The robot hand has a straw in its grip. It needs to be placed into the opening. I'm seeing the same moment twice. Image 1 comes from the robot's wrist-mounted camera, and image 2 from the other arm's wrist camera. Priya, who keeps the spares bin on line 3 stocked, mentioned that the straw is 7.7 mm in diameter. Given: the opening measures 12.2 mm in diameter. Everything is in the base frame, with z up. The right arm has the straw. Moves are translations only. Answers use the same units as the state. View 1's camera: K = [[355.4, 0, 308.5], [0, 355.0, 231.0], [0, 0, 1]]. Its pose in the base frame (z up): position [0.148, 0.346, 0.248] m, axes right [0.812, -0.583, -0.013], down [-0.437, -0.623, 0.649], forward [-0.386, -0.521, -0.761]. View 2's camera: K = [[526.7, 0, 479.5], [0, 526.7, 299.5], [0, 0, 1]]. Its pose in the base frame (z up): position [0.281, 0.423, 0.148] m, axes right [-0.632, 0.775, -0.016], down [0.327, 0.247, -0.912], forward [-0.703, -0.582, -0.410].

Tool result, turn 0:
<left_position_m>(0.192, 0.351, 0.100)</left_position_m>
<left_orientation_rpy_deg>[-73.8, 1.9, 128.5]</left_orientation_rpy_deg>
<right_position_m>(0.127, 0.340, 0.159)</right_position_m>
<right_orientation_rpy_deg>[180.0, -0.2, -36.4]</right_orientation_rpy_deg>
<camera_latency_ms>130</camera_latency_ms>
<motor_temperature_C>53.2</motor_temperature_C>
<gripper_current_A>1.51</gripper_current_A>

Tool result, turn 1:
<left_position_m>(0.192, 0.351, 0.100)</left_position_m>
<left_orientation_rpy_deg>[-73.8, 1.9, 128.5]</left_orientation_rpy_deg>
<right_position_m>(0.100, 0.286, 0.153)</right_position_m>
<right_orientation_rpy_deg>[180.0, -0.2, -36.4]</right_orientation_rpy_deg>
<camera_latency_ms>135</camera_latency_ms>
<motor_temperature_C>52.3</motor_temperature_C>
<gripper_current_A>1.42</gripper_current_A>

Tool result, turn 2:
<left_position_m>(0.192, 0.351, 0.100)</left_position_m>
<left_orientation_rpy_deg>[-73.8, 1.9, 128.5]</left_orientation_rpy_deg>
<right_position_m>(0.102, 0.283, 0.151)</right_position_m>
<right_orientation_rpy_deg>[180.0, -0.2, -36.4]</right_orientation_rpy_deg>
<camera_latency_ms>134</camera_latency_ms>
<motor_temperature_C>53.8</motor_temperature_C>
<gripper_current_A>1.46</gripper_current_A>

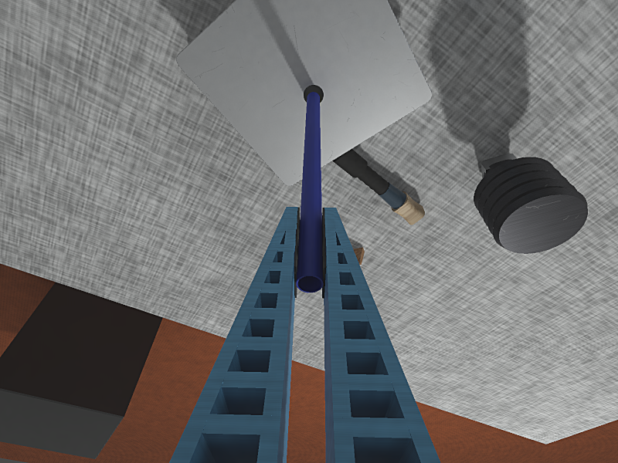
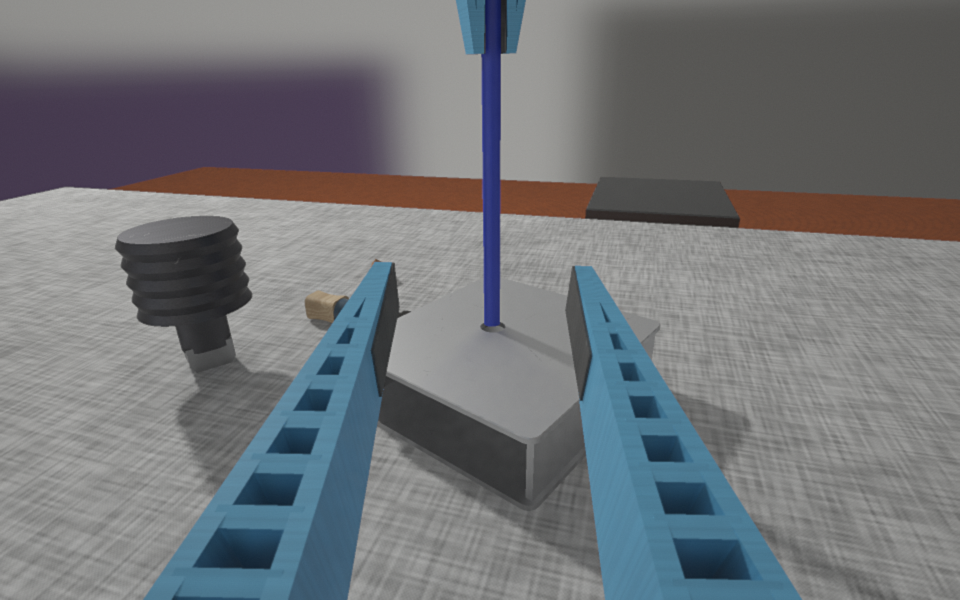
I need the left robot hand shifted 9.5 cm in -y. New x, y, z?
(0.192, 0.256, 0.100)
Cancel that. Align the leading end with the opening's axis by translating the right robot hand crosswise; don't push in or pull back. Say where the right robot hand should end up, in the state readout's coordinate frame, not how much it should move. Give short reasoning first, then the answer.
Now at (0.102, 0.283, 0.151)
Move by (0.001, 0.001, 0.000)
x: 0.102 + 0.001 = 0.103
y: 0.283 + 0.001 = 0.284
z: 0.151 + 0.000 = 0.151
So: (0.103, 0.284, 0.151)
